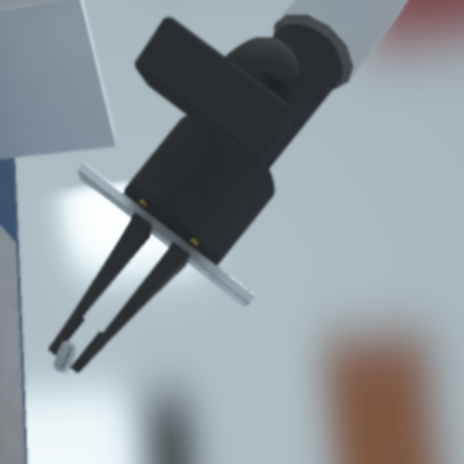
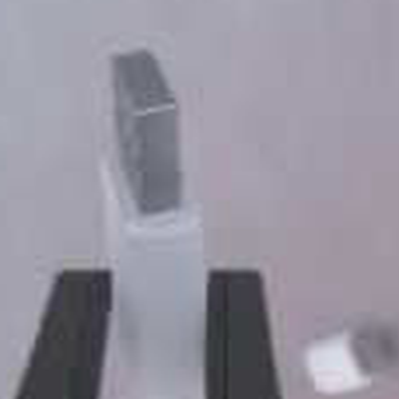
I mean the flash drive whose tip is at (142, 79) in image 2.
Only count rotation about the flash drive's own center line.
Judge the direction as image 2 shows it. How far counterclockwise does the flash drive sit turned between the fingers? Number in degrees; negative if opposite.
16

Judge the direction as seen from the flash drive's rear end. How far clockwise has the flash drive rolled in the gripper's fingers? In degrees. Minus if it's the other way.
16

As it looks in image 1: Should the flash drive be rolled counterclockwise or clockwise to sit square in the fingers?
Clockwise

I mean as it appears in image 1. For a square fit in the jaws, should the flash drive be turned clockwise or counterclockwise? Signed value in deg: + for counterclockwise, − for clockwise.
-16
